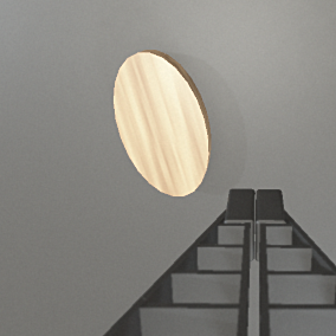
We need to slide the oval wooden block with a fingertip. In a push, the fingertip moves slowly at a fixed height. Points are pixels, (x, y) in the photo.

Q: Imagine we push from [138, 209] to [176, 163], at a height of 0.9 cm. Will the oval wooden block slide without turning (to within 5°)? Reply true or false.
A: false
